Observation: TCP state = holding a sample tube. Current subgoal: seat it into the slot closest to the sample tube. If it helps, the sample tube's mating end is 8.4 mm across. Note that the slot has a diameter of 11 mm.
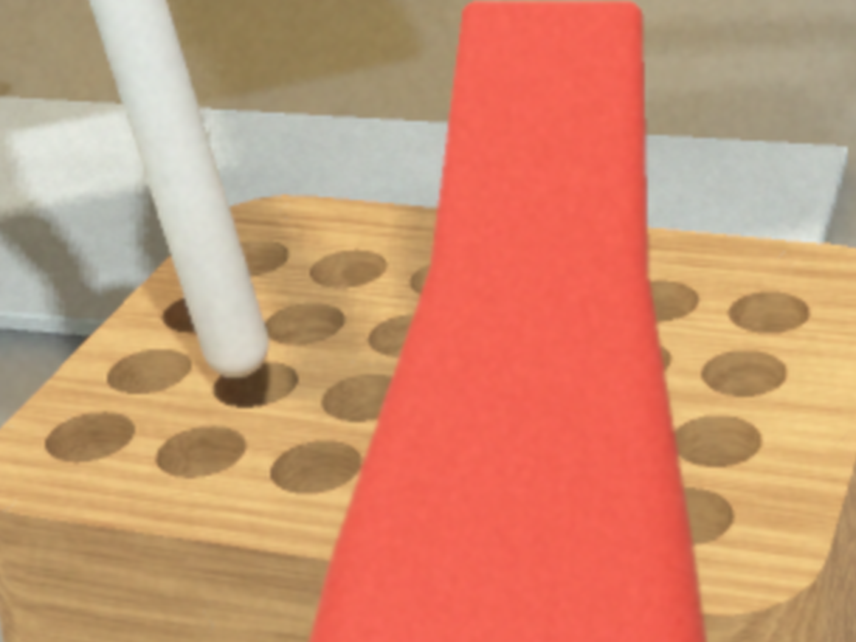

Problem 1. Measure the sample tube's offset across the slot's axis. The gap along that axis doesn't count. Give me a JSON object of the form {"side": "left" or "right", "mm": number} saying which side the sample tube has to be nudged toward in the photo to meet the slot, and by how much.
{"side": "right", "mm": 1}
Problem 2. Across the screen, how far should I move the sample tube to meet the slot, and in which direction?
1 mm to the right
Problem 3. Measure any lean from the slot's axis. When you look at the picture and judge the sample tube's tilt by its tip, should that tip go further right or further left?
The tip should go further left.
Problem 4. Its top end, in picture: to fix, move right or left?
right
